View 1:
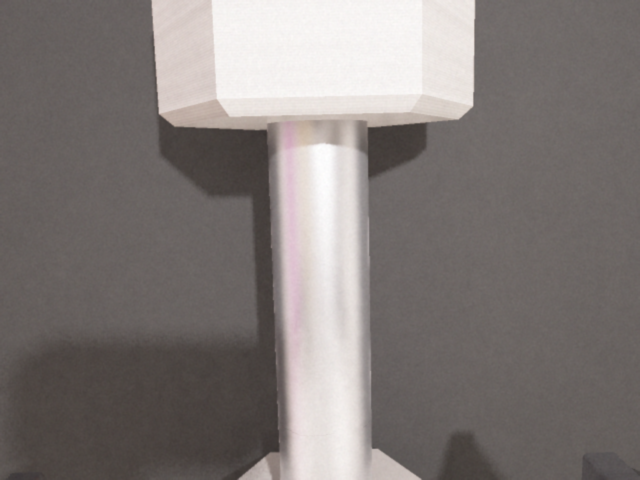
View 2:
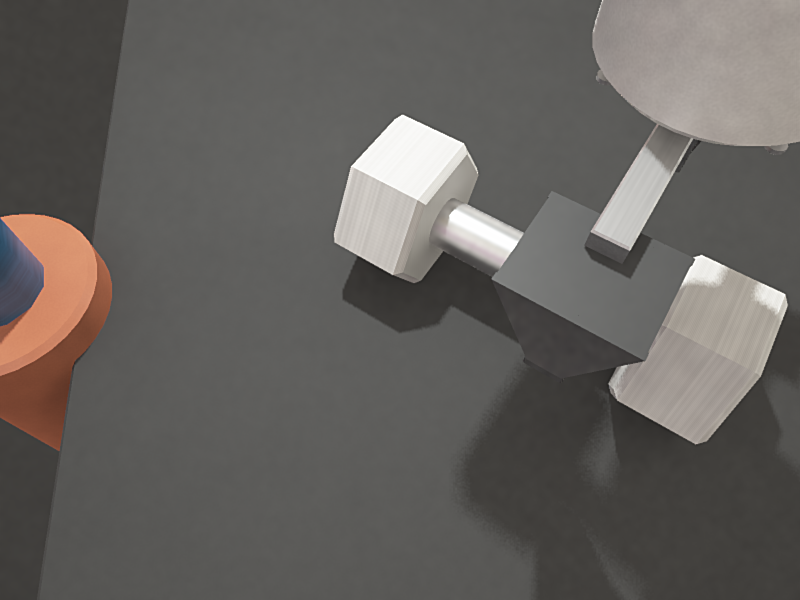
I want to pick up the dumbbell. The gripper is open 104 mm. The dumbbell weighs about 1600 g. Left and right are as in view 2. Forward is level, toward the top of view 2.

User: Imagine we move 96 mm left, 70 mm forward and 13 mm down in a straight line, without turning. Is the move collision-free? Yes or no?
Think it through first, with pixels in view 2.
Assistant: Path of the gripper's tip: (611, 253) to (365, 142)
Height above the table: 69 mm to 56 mm
Nothing is in the way.
Answer: Yes
